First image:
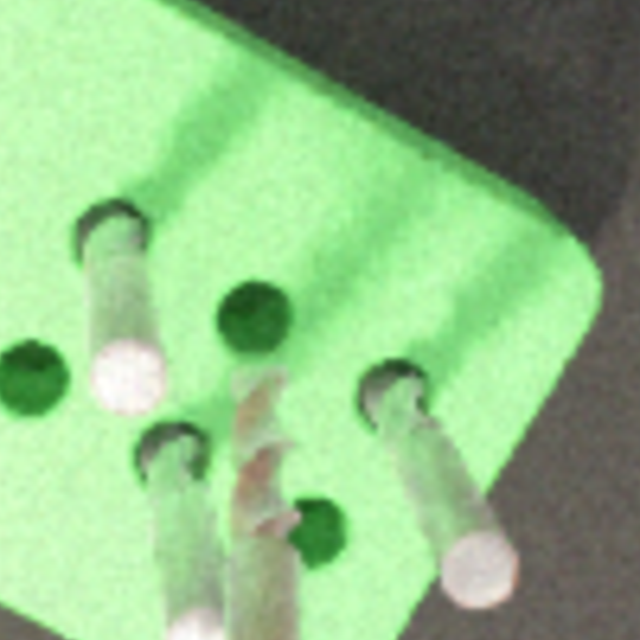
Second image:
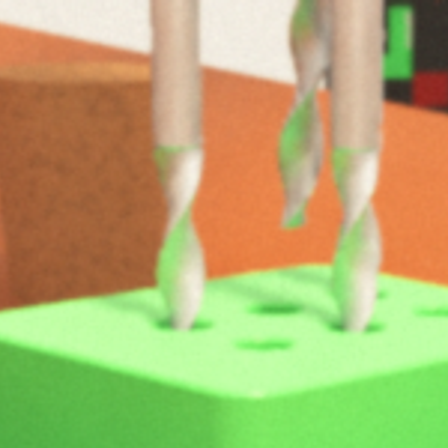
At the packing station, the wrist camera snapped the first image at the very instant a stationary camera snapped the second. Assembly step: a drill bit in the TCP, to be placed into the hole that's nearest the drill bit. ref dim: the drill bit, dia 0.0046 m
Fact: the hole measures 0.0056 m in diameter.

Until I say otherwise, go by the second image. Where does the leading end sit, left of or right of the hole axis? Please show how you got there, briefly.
Leading end at [293, 223], hole at [273, 308]
Gap along the axis ≈ 8.5 mm
Pushed straight in, it lands at [294, 310]
Its miss has a component of 20.8 px right
Scale that way ≈ 10.15 px/mm
Offset = 20.8 / 10.15 = 2.0 mm
Final answer: Right
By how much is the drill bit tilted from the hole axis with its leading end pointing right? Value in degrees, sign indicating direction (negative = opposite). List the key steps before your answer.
Leading end at [293, 223]
20 mm back along its center line: [313, 15]
If it were straight, that would be at [291, 10]
The difference has a component of 21.8 px right
At about 10.62 px/mm, that's 21.8 / 10.62 = 2.1 mm
Its tail end leans asin(2.1 / 20) = 6° that way, so its leading end points left
Final answer: -6
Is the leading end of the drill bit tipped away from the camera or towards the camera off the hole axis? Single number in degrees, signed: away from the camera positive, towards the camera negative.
6
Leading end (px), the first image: [264, 377]
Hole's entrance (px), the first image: [255, 319]
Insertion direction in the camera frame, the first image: [-0.07, -0.24, 0.97]
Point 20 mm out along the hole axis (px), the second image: [270, 101]
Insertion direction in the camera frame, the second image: [-0.02, 0.94, 0.35]
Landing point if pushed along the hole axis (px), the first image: [255, 349]
